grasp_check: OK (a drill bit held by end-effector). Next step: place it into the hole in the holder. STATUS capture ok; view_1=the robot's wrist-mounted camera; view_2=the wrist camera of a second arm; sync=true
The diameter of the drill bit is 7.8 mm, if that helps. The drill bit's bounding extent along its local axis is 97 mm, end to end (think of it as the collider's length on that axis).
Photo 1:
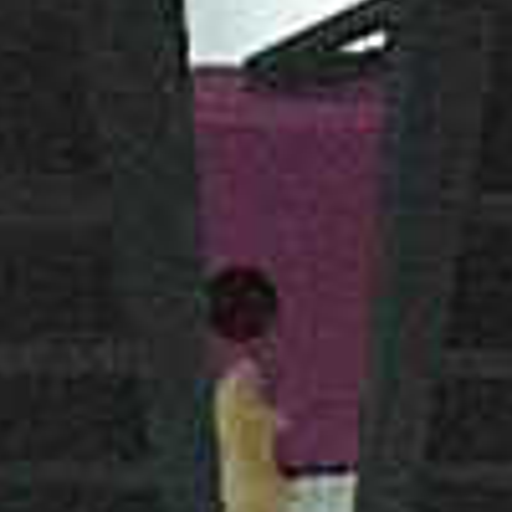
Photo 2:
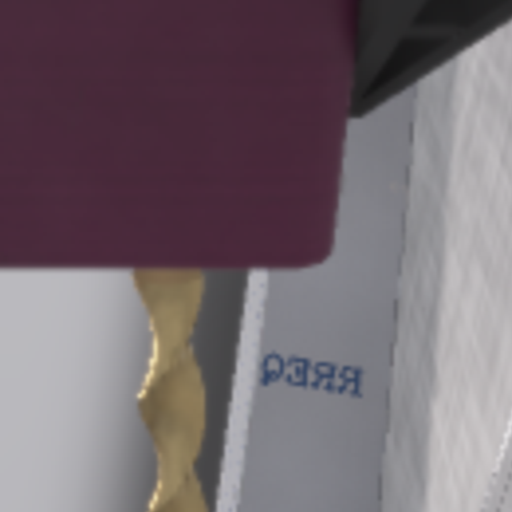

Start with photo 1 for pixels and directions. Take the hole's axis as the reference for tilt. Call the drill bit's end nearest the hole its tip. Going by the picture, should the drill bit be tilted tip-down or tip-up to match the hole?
tip-down
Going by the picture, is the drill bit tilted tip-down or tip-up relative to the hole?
tip-up
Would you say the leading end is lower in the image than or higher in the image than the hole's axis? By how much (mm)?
5.7 mm lower
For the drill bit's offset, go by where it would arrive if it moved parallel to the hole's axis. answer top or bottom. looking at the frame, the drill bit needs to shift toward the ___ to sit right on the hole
top
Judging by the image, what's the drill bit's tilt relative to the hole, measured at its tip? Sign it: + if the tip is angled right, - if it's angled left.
-3°
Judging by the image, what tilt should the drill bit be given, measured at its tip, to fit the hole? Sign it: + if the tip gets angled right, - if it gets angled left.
3°
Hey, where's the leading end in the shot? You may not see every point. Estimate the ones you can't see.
(246, 392)
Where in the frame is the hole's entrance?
(241, 304)
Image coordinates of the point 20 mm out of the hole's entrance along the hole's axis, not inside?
(237, 351)
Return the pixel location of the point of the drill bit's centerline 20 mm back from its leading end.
(254, 459)
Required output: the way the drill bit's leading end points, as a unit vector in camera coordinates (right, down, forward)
[-0.09, -0.46, 0.89]
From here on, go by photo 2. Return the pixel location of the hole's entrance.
(115, 151)
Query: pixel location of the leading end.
(167, 274)
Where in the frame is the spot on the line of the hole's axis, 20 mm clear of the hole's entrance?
(114, 295)
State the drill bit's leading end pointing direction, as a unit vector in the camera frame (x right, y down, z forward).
[-0.04, -0.85, -0.52]
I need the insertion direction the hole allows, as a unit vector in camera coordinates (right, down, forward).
[0.01, -0.82, -0.57]
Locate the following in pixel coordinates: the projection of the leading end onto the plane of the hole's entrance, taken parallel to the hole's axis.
(170, 156)
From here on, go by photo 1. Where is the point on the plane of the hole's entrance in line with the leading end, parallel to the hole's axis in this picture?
(248, 352)
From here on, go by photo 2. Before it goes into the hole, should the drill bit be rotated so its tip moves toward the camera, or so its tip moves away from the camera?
It should be rotated so its tip moves toward the camera.
